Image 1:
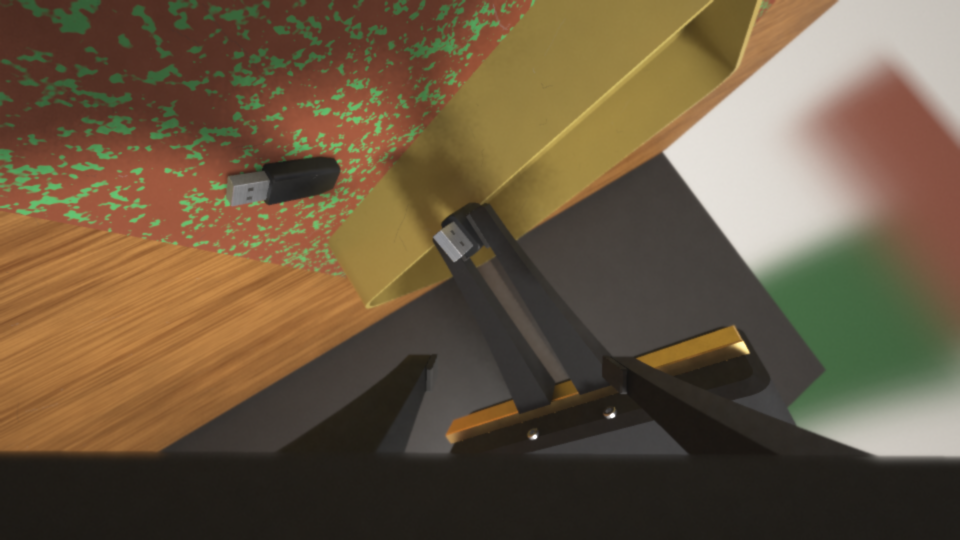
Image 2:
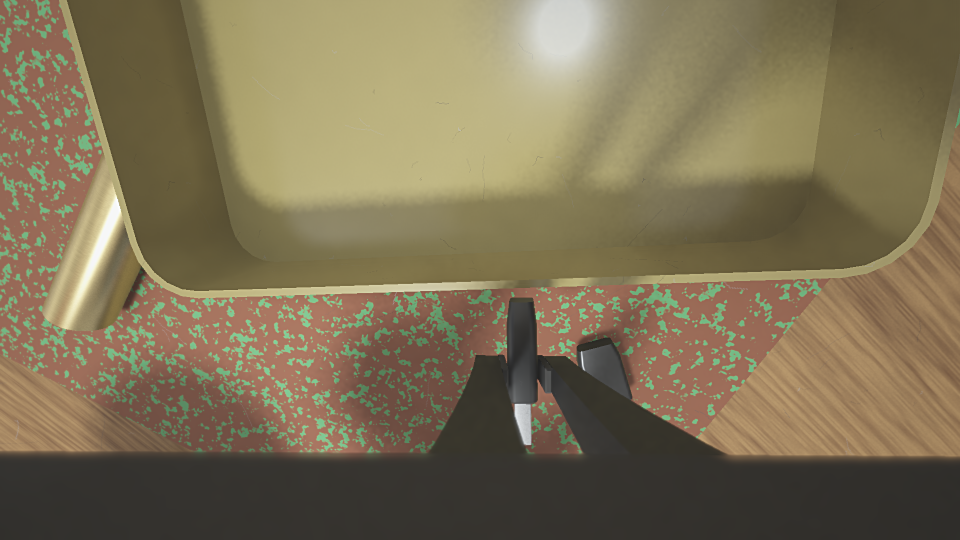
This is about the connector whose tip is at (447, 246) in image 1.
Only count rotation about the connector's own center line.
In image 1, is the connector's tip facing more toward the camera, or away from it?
Toward
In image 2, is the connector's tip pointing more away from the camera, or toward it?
Away
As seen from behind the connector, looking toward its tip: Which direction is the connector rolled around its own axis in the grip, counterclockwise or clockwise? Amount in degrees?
Clockwise, 7 degrees
